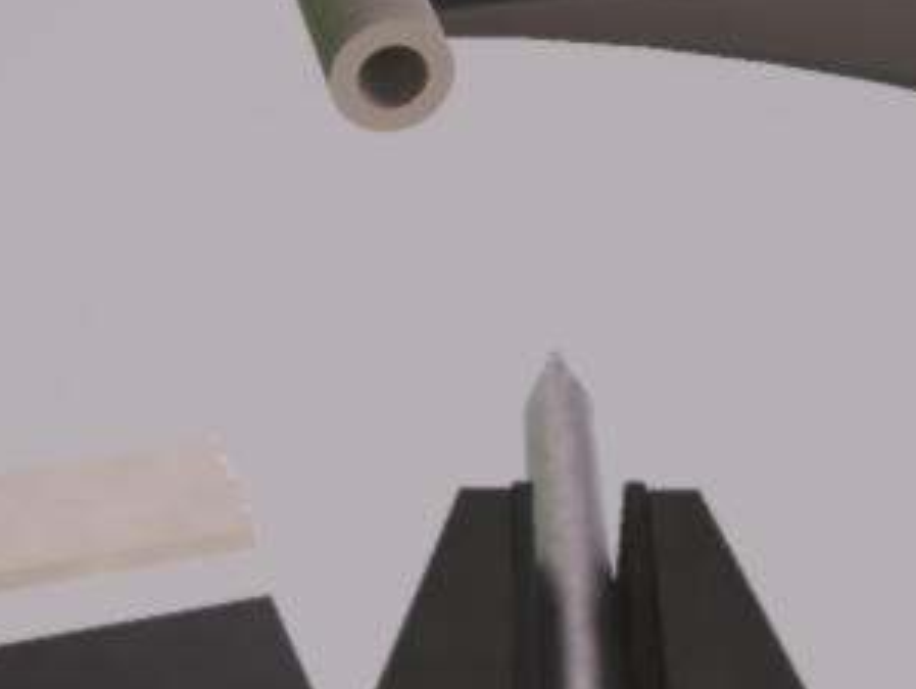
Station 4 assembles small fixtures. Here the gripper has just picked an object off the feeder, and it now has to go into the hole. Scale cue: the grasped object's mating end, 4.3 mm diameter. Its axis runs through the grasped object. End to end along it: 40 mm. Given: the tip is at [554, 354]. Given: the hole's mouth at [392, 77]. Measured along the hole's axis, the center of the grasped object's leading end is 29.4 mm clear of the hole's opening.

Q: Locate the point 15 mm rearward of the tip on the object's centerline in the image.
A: [566, 501]
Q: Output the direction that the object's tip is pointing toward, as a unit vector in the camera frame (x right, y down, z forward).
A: [-0.03, -0.62, 0.79]
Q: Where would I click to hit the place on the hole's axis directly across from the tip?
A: [502, 342]
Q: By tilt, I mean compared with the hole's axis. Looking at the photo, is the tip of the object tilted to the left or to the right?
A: To the right.
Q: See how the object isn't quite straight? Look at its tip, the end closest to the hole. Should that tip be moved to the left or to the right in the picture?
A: Left
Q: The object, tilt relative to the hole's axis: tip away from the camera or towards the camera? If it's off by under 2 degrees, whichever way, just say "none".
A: away
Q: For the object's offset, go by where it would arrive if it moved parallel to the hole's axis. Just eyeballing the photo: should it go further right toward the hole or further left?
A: It should go further left.
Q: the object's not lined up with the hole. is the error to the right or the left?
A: to the right
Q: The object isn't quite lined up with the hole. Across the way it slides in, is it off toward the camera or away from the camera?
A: away
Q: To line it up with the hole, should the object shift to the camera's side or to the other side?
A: the camera's side
